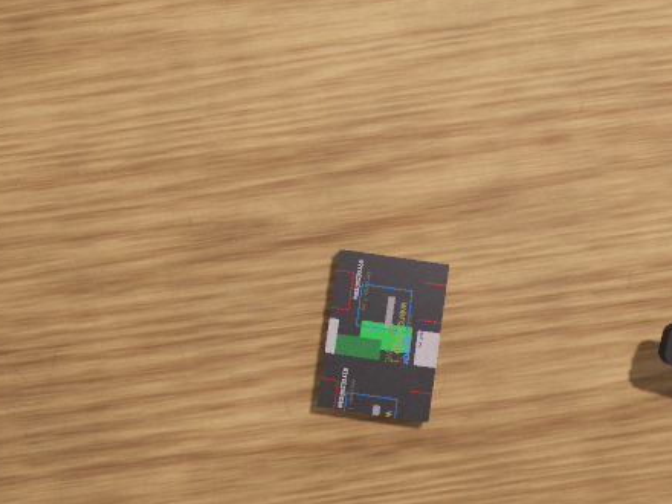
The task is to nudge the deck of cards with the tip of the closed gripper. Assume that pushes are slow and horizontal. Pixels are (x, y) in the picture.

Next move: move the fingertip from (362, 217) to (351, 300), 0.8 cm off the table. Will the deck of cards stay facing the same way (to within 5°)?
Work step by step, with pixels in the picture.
In the picture, it goes mostly down.
The center of mass is at (383, 333).
The push's line passes left of the center of mass.
Pushing down, left of the center of mass, turns it counterclockwise.
Answer: No.
